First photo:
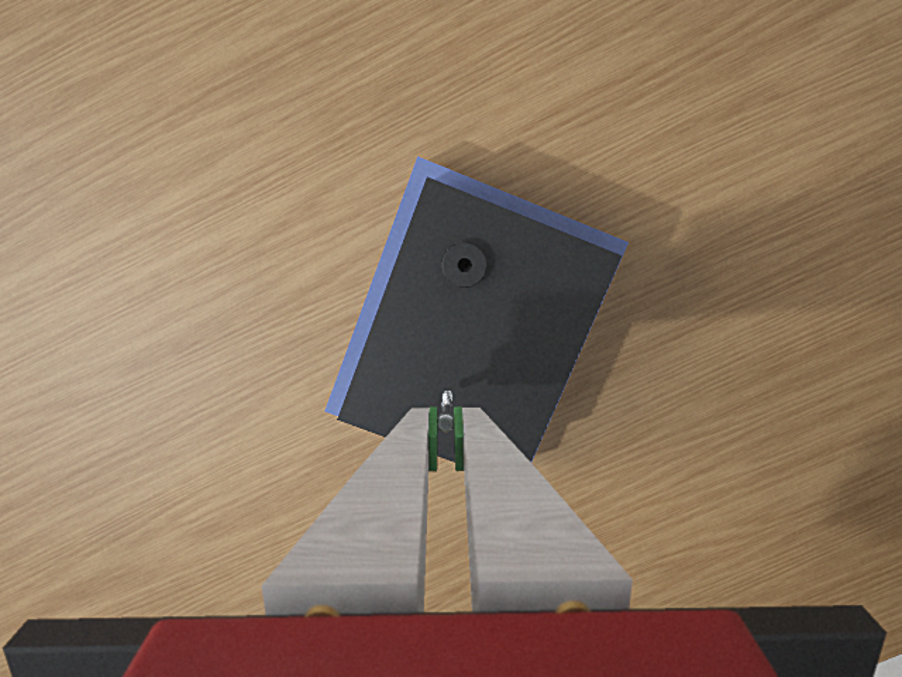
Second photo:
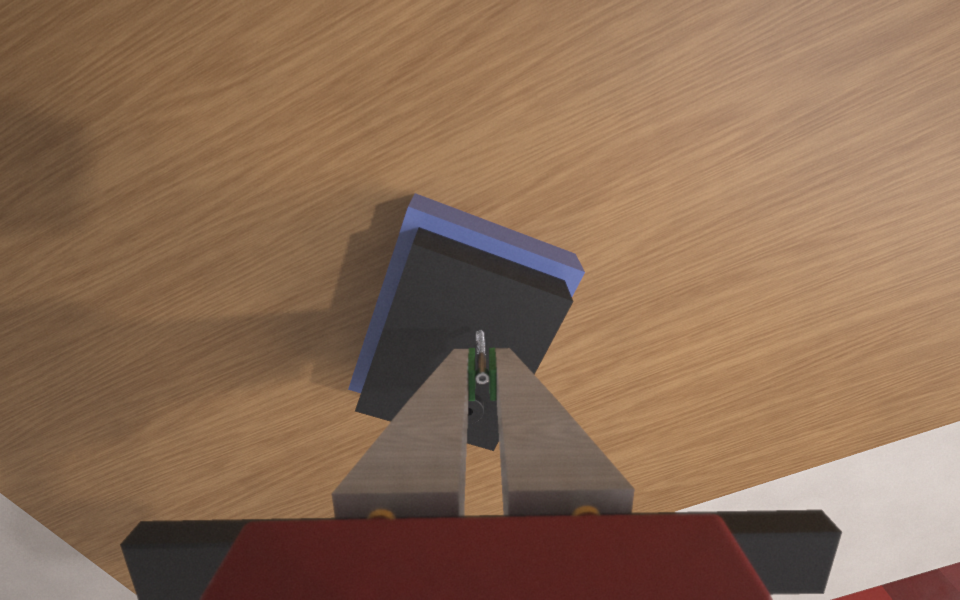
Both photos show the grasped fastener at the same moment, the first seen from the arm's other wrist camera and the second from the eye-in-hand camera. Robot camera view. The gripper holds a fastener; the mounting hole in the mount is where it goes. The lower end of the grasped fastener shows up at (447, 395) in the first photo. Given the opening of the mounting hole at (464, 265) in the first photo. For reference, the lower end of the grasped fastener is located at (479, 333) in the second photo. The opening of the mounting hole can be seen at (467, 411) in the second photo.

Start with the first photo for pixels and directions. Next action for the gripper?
Move the fastener 5.1 mm to the right and 39.5 mm toward the top of the picture. Then push it straight in.
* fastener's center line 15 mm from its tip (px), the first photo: (446, 409)
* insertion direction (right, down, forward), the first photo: [-0.01, -0.19, 0.98]
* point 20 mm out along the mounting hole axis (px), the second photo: (466, 447)
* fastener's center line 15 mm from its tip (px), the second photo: (481, 356)
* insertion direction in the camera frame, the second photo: [-0.01, -0.44, 0.90]
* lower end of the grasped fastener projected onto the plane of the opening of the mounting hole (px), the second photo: (479, 329)
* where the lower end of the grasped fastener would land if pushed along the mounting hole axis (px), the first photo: (447, 392)
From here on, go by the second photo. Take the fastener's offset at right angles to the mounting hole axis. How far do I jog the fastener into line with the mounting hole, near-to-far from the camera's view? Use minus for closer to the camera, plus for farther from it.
+39.6 mm
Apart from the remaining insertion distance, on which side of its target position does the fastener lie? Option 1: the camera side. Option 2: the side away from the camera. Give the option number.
1
